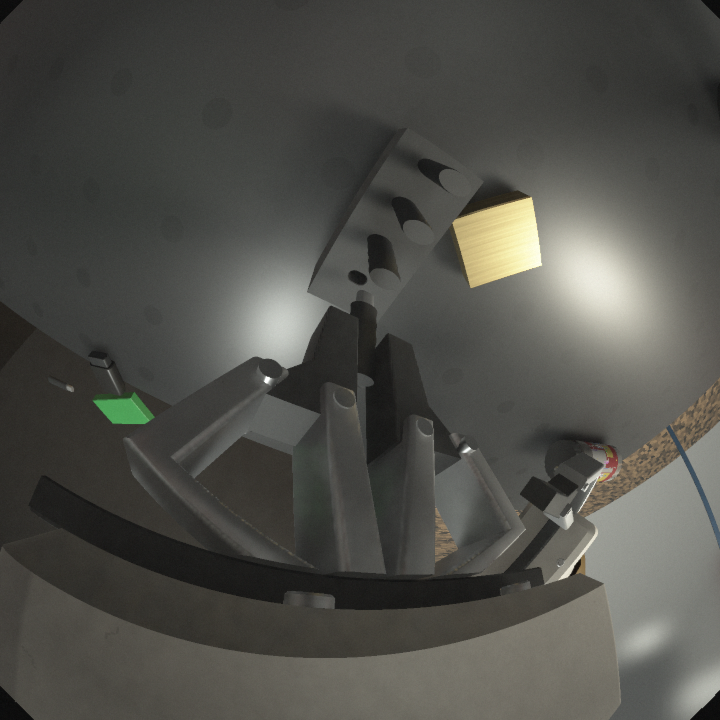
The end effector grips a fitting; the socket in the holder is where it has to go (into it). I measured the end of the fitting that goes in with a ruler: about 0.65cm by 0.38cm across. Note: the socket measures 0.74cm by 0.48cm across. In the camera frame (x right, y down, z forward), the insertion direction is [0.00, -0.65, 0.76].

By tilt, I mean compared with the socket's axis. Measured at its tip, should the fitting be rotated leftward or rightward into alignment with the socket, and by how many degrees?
Leftward, 3°
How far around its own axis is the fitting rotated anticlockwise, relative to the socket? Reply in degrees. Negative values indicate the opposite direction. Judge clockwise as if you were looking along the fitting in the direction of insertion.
0
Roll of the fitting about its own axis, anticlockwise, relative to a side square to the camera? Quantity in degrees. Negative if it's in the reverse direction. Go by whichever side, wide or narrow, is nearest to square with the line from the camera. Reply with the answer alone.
-27
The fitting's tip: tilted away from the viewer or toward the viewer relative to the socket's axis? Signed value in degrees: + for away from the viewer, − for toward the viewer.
-10
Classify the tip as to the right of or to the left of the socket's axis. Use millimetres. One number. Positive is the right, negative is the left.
3
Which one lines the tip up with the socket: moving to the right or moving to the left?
Left
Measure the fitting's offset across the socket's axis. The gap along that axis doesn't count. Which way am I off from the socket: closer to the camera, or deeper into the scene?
Deeper into the scene.
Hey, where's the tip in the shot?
[364, 295]
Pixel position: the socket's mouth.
[357, 277]
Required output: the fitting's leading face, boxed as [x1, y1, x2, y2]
[356, 289, 373, 301]
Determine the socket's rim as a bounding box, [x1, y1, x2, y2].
[347, 270, 366, 284]
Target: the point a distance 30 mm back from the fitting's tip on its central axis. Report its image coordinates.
[360, 363]
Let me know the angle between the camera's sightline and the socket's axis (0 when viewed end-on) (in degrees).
26°
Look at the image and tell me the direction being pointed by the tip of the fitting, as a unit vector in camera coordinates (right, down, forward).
[0.05, -0.77, 0.63]
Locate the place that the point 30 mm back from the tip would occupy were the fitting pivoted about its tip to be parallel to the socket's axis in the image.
[365, 350]
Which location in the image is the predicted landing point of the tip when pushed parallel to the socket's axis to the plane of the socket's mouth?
[364, 283]
